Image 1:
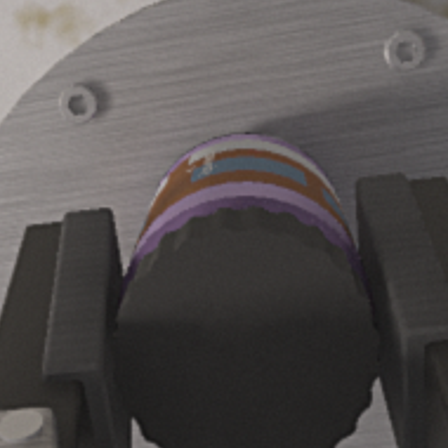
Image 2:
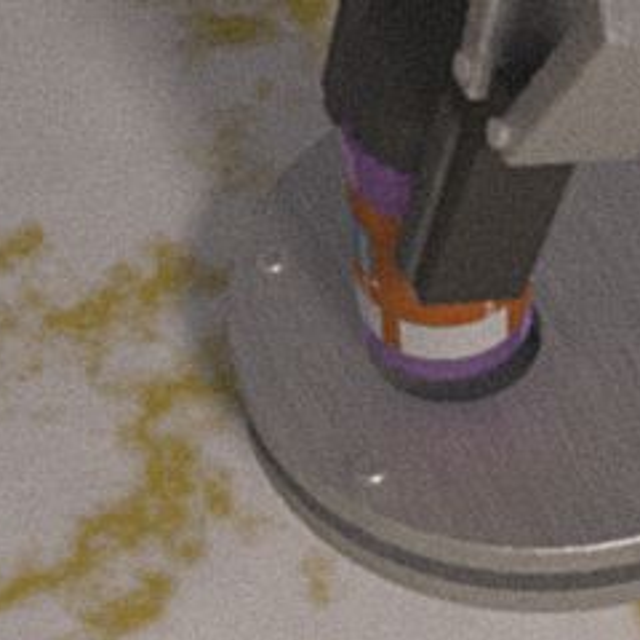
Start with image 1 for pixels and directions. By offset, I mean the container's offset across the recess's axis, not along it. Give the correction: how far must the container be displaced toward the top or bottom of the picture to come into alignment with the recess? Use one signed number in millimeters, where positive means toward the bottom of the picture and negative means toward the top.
+1.4 mm
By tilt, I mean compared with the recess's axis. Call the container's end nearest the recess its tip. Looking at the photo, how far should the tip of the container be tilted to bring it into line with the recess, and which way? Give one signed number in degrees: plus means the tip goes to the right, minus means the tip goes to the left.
-2°
